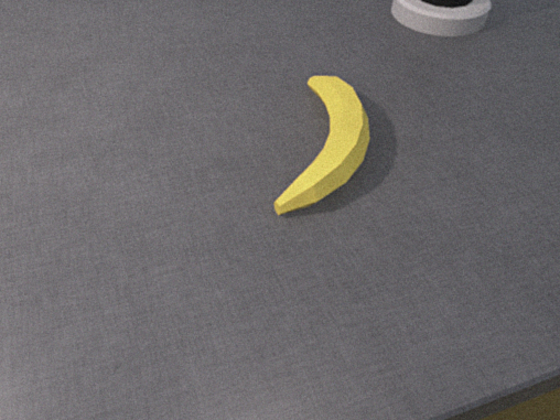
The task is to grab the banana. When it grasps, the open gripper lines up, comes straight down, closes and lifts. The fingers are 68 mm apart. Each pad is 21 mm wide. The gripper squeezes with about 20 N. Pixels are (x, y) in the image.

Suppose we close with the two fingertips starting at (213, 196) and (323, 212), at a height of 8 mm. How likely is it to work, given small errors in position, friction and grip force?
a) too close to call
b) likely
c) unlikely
c
